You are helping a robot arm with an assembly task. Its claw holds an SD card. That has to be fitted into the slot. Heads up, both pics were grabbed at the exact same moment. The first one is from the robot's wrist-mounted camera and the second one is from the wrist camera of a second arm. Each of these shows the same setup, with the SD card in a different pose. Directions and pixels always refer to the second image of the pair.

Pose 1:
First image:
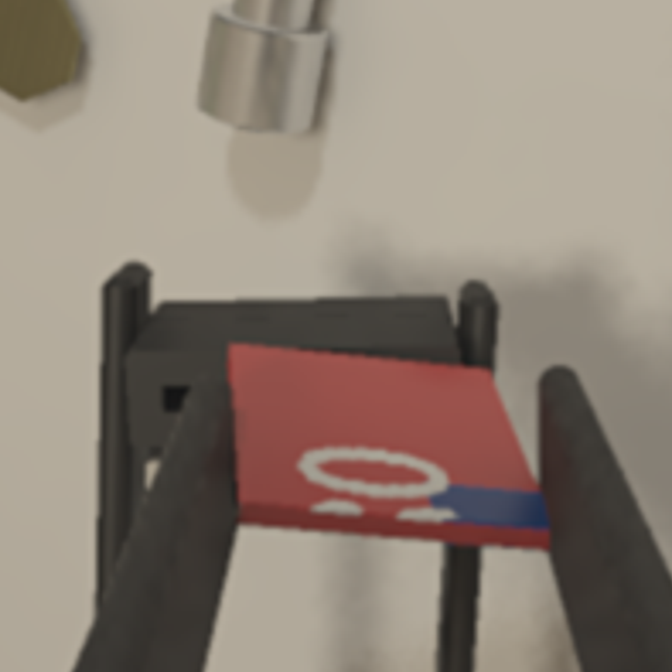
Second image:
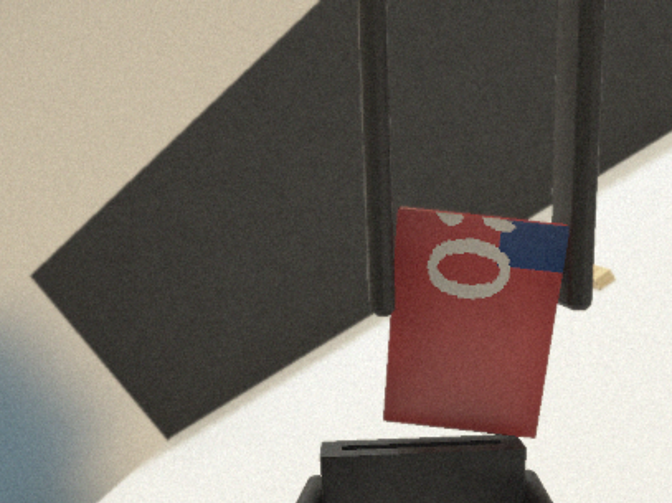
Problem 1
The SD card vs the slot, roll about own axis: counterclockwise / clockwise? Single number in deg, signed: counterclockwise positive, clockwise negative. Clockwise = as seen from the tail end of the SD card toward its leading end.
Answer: -9.4
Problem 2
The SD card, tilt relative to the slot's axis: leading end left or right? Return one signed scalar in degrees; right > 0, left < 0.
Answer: -6.3
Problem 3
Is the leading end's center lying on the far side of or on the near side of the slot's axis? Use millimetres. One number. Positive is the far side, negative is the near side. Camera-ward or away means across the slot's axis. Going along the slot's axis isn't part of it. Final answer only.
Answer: 3.7
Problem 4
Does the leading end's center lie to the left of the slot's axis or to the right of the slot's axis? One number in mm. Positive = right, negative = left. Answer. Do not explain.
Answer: 5.8
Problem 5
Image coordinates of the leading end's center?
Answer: (459, 428)
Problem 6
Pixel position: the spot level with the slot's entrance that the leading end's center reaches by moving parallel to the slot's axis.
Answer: (459, 438)

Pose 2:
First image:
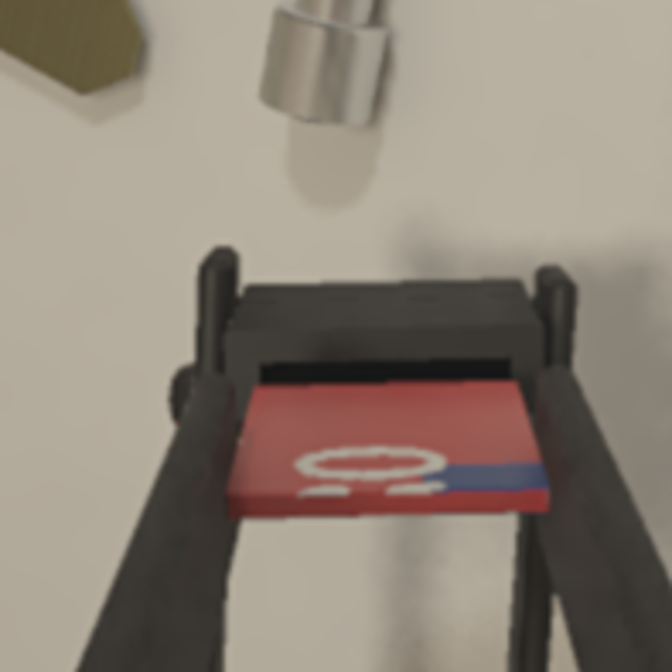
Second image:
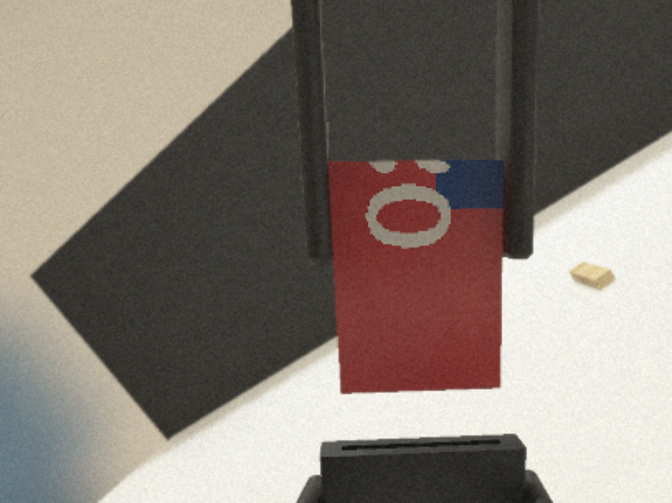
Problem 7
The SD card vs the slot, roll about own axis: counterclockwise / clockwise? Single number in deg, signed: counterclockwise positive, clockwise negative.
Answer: 0.0
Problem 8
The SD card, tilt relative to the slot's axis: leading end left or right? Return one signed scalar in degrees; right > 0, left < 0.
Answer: 0.0
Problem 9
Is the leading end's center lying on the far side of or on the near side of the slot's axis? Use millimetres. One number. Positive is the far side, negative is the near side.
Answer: 0.0
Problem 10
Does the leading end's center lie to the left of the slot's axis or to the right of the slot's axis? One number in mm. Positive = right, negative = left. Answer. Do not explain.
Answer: 0.0
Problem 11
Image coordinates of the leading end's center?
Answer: (420, 390)
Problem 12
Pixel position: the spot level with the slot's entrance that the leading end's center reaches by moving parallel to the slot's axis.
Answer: (421, 444)

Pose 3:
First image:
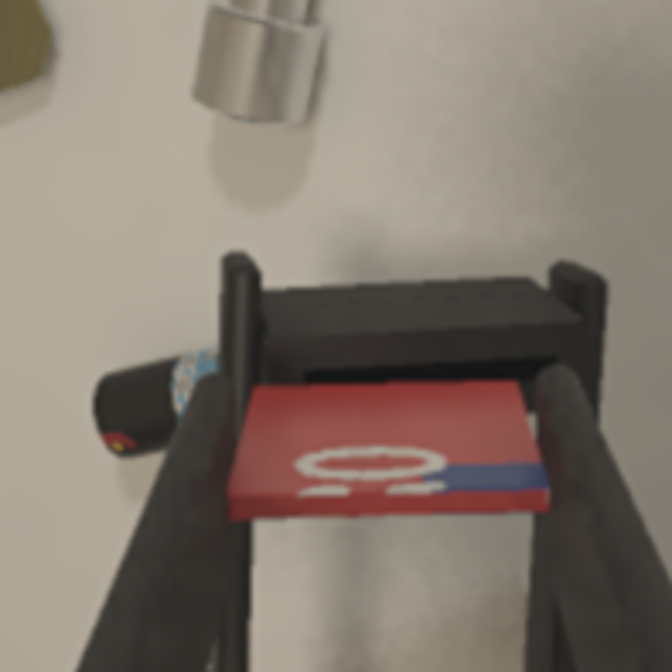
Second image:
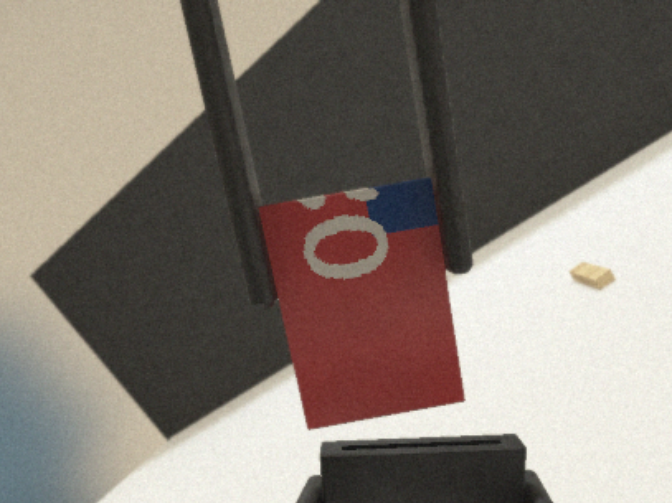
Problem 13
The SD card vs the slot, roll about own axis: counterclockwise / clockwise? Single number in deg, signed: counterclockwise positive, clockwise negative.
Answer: 0.0
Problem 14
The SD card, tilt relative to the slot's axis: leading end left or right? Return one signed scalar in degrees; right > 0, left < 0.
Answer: 8.4
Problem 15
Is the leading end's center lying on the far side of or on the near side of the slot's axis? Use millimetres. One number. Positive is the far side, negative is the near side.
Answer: -0.6
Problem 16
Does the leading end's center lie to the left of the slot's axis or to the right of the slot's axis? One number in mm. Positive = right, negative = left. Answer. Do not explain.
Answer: -5.2
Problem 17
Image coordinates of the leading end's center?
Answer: (386, 414)
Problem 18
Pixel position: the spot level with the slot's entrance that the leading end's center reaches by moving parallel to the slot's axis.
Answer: (387, 446)
